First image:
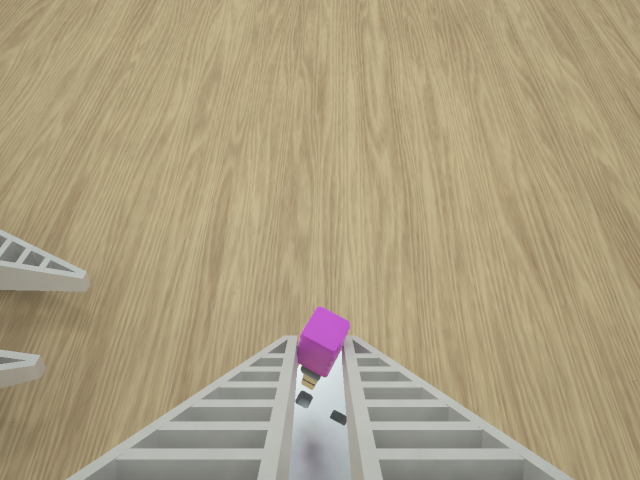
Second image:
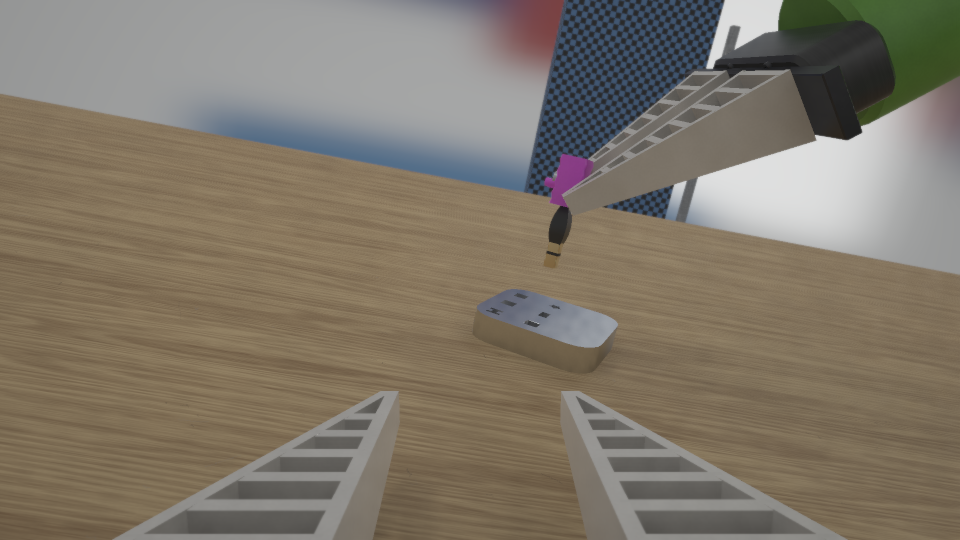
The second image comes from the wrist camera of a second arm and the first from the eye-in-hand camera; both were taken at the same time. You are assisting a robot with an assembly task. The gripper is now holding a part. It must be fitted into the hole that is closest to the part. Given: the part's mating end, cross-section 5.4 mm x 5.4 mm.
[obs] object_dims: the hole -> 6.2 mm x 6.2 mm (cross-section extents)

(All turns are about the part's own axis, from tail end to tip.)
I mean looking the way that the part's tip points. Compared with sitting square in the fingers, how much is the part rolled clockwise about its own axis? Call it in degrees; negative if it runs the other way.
27.4
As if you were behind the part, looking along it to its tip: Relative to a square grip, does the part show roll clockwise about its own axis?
yes
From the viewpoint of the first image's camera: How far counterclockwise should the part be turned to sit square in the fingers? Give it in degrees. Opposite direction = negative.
27.4
